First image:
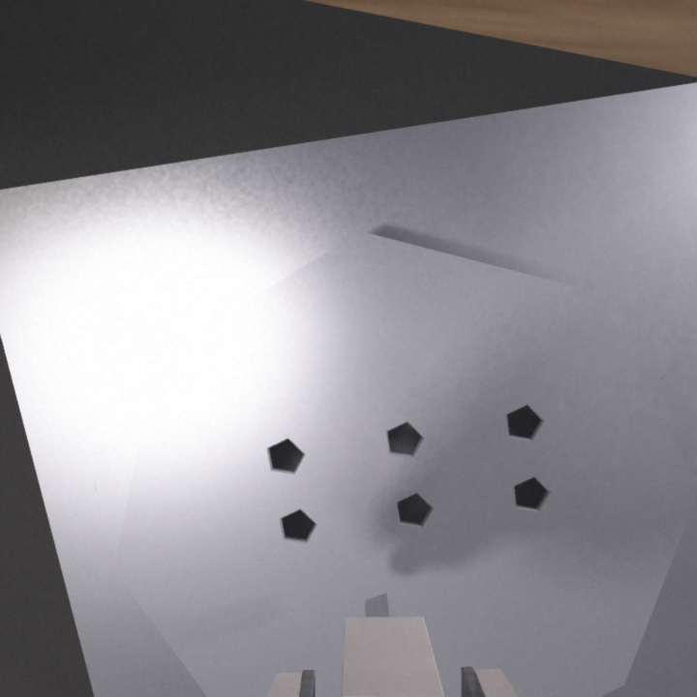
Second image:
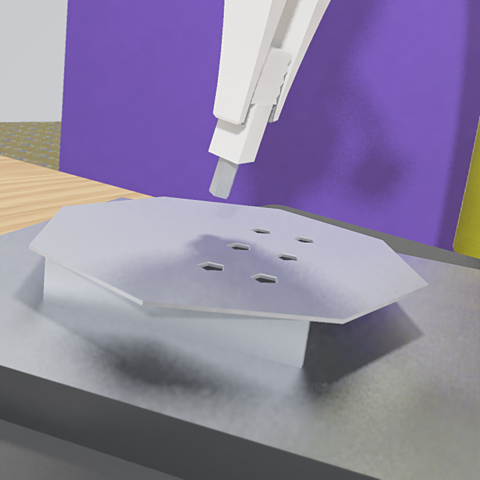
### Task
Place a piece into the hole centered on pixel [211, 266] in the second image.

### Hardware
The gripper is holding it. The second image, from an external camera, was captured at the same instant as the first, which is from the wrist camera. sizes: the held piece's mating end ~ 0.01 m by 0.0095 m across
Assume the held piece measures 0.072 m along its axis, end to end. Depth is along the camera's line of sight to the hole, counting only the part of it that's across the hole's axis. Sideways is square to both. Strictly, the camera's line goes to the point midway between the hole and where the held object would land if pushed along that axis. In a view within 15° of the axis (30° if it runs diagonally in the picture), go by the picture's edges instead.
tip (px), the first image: [380, 610]
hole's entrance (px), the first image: [530, 495]
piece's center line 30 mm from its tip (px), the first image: [387, 679]
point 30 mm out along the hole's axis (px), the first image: [575, 550]
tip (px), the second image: [219, 194]
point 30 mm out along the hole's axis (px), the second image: [220, 194]
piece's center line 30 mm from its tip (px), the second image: [238, 135]
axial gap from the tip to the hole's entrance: 19.0 mm
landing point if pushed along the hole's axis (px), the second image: [214, 233]
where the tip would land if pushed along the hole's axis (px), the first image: [376, 568]
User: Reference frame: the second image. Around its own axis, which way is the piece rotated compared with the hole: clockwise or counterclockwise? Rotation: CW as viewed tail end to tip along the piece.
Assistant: clockwise
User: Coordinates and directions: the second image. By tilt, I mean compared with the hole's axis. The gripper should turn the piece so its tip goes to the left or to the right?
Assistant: So the tip goes to the right.
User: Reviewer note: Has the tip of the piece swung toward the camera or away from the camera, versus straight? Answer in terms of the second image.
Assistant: The tip has swung 4° away from the camera.
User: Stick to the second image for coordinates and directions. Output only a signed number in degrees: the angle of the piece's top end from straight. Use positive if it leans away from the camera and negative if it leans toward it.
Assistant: -4
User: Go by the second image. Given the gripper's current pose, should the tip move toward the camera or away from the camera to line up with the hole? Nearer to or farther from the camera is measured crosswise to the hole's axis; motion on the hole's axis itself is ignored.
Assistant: toward
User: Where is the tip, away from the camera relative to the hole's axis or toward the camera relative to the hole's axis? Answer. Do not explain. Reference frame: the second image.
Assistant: away
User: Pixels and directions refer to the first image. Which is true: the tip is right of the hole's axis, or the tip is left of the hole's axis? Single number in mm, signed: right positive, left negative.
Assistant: -52.2
